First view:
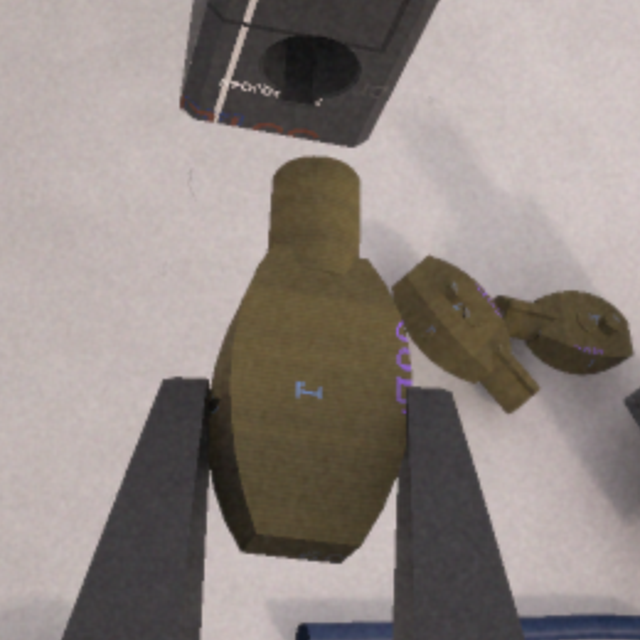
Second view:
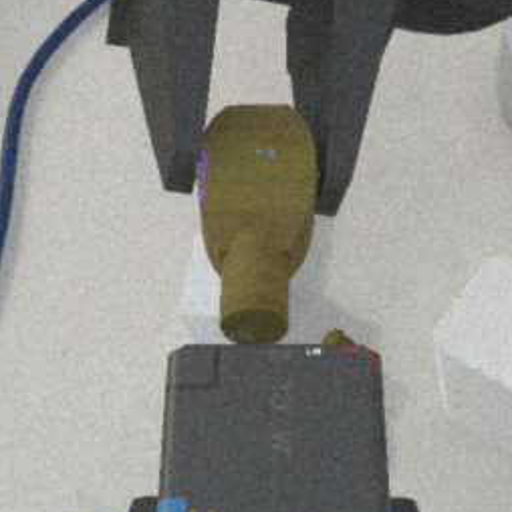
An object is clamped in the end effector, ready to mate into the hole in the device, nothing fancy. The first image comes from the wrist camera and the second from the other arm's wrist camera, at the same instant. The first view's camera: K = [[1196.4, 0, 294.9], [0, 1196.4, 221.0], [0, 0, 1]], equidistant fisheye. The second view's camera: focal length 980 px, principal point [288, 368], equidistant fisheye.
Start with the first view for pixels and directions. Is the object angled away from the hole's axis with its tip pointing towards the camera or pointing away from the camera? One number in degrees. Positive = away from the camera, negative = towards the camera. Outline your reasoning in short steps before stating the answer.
If it were straight, the object would be seen about 56° from end-on
It's seen about 56° from end-on
Its rear end leans 56 - 56 = 0°
Answer: 0

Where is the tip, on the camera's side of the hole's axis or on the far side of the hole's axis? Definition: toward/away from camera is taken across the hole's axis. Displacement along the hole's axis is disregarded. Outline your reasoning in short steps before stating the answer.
The first view: tip at [316, 180], hole at [310, 68]
The second view: tip at [254, 328], hole at [266, 411]
Let g be the gap along the axis, d the offset away from the first view's camera, and s the offset to the right in the first view
s ≈ 1.3 mm
In the first view it looks 11.7 mm out along the axis: 0.77 g + 0.63 d = 11.7
In the second view it looks 11.0 mm out along the axis: 0.86 g - 0.49 d + 0.11 s = 11.0
Solving: g = 13.7 mm, d = 1.9 mm
Answer: Far side
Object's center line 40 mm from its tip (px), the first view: [300, 546]
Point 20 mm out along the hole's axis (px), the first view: [302, 220]
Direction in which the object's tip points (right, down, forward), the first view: [0.05, -0.85, 0.53]
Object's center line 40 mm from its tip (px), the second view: [258, 120]
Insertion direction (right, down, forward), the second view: [0.00, 0.84, -0.54]
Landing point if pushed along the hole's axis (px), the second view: [252, 417]
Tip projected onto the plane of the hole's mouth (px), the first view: [321, 80]
